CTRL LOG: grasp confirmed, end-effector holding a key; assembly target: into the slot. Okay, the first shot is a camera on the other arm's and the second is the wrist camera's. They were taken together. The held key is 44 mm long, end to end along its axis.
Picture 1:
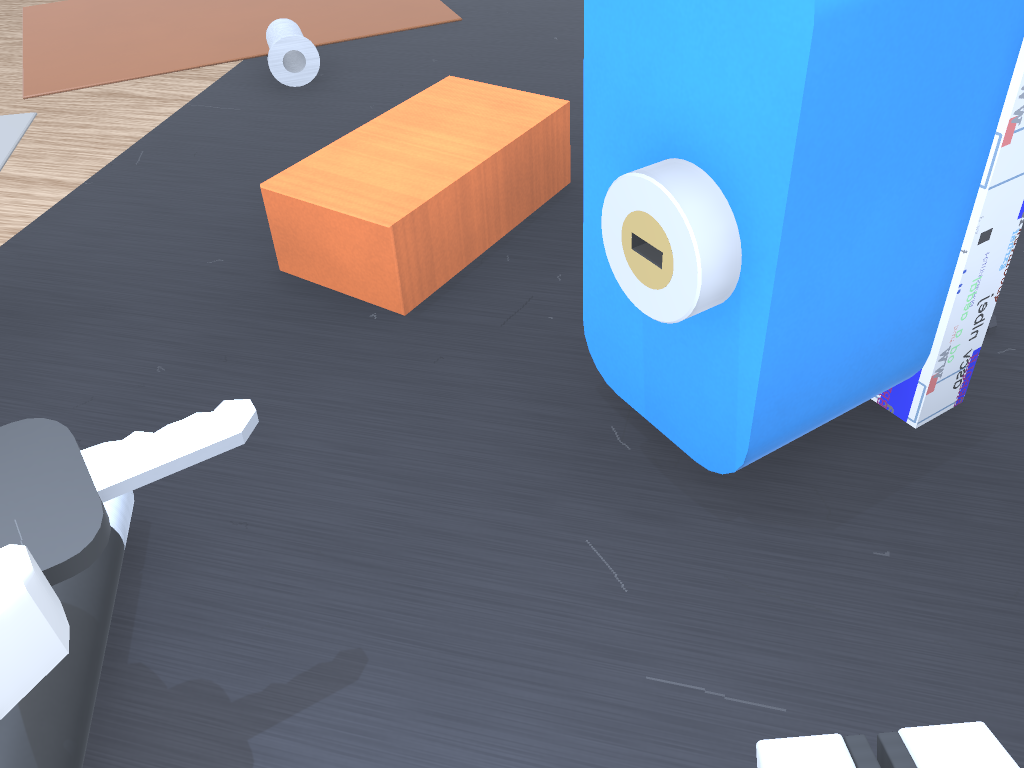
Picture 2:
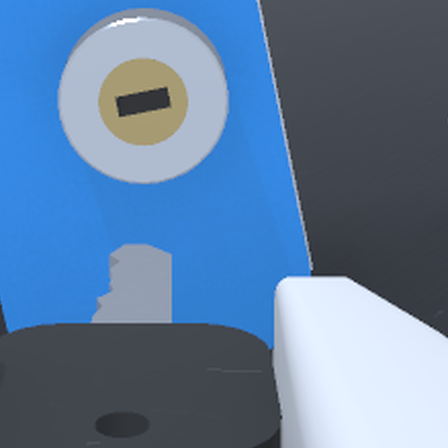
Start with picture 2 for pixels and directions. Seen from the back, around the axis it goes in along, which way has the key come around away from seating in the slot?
Clockwise

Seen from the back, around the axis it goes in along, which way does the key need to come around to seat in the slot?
Counterclockwise

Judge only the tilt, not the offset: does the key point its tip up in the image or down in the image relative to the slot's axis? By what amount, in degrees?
0.3 deg up

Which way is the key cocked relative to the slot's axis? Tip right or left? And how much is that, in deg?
0.2 deg left

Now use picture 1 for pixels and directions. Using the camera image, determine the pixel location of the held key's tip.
(254, 410)

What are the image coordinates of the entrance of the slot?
(646, 250)

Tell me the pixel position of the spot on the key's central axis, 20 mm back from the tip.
(100, 472)

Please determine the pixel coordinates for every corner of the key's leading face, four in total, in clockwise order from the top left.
(249, 398), (256, 409), (258, 421), (252, 410)

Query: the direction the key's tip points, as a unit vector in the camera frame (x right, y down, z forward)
[0.84, -0.37, 0.39]

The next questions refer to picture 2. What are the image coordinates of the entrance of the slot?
(143, 102)

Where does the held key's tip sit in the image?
(136, 255)

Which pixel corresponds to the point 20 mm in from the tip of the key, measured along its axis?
(130, 336)

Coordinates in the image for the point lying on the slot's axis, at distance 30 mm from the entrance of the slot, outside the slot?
(137, 157)

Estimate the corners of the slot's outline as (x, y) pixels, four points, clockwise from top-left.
(114, 97), (167, 86), (171, 106), (119, 117)

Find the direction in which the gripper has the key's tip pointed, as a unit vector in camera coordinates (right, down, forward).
[0.00, -0.16, 0.99]

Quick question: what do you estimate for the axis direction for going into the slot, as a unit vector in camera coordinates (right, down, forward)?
[0.00, -0.15, 0.99]

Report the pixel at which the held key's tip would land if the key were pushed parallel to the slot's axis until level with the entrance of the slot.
(148, 101)

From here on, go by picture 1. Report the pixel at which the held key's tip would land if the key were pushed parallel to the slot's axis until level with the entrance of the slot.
(650, 253)
